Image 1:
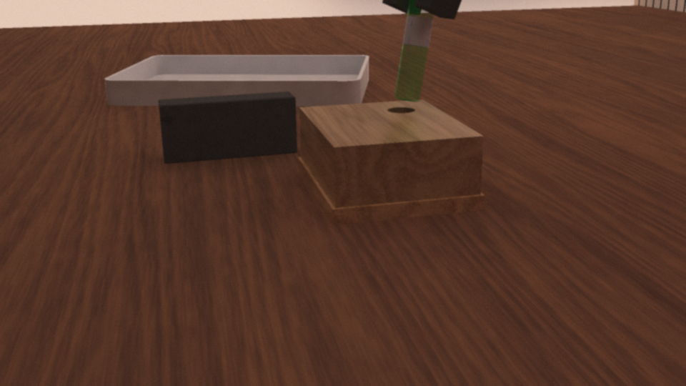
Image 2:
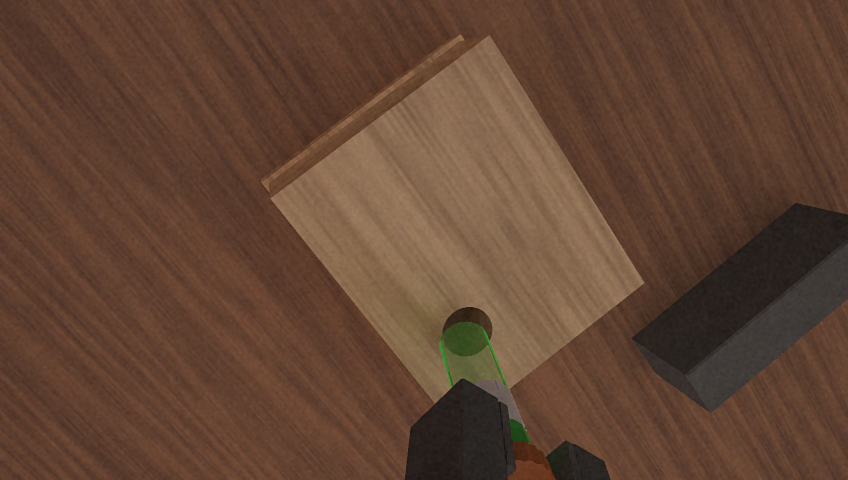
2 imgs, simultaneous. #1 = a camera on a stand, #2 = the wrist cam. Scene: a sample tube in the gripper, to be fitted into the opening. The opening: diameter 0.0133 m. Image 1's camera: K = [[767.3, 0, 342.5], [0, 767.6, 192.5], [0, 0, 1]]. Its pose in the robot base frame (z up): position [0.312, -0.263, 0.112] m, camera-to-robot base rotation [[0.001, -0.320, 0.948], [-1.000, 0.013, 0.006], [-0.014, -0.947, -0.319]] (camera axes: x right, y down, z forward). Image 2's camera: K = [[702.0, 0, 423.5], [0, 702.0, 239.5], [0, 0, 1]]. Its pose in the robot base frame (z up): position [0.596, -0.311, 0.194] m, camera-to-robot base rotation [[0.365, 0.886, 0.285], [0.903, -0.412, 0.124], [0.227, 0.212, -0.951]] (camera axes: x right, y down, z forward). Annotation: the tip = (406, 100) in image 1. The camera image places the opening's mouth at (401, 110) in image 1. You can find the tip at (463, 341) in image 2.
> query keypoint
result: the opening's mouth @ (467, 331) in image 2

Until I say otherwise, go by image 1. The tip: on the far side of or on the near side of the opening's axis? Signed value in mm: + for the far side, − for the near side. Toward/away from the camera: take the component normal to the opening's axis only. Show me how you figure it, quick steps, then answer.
Image 1: tip at (406, 100), opening at (401, 110)
Image 2: tip at (463, 341), opening at (467, 331)
Let g be the gap along the axis, d the offset away from image 1's camera, and s the offset to the right in image 1
s ≈ 2.6 mm
In image 1 it looks 4.7 mm out along the axis: 0.98 g + 0.22 d = 4.7
In image 2 it looks 1.0 mm out along the axis: 0.44 g + 0.84 d - 0.32 s = 1.0
Solving: g = 4.9 mm, d = -0.4 mm
So: -0.4
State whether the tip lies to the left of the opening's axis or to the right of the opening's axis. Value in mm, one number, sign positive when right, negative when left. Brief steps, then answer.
Tip at (406, 100), opening at (401, 110)
Gap along the axis ≈ 4.9 mm
Pushed straight in, it lands at (406, 110)
Its miss has a component of 5.5 px right
Scale that way ≈ 2.11 px/mm
Offset = 5.5 / 2.11 = 2.6 mm
So: 2.6
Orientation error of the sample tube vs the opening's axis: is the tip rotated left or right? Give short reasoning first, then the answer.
Tip at (406, 100)
30 mm back along its center line: (417, 36)
If it were straight, that would be at (407, 36)
The difference has a component of 9.5 px right
At about 2.16 px/mm, that's 9.5 / 2.16 = 4.4 mm
Its rear end leans asin(4.4 / 30) = 8° that way, so its tip points left
So: left
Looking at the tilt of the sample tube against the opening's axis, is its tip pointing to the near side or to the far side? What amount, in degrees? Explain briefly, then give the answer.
If it were straight, the sample tube would be seen about 78° from end-on
It's seen about 87° from end-on
Its rear end leans 87 - 78 = 9° to the far side, so its tip points to the near side
So: 9 deg to the near side
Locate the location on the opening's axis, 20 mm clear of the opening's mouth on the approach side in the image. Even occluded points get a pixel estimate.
(401, 68)
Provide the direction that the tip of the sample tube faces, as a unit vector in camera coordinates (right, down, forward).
[-0.14, 0.97, 0.19]
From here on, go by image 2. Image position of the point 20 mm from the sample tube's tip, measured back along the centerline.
(479, 388)
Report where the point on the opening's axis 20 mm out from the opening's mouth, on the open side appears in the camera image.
(492, 361)
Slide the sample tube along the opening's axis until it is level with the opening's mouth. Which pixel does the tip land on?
(457, 334)
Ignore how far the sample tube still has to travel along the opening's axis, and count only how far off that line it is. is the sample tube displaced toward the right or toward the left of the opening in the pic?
toward the left
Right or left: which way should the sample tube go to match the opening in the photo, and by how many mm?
Right, 2.6 mm
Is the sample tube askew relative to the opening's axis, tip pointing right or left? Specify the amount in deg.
6 deg right
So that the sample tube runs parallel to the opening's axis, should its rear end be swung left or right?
right
